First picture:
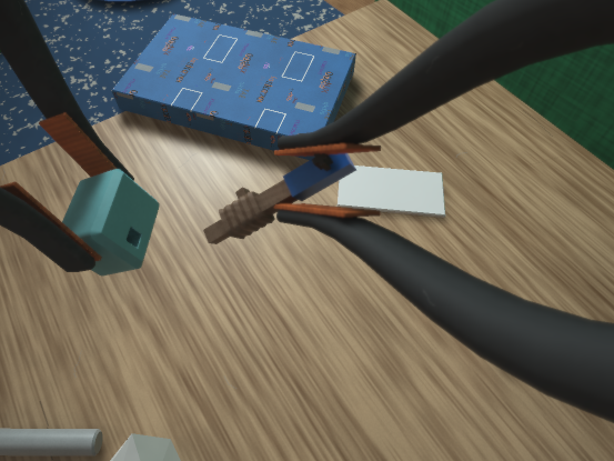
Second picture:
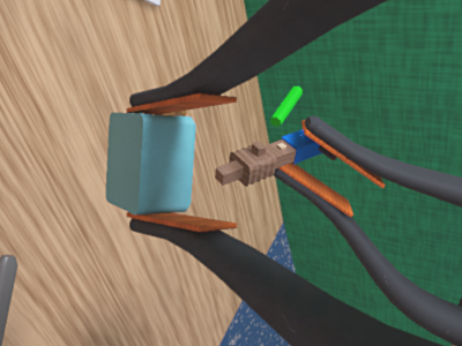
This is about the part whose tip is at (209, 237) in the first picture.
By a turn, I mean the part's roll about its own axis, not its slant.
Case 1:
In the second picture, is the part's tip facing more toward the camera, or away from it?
toward
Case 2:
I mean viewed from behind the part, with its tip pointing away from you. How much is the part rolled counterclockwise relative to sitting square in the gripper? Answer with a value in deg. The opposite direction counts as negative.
-13
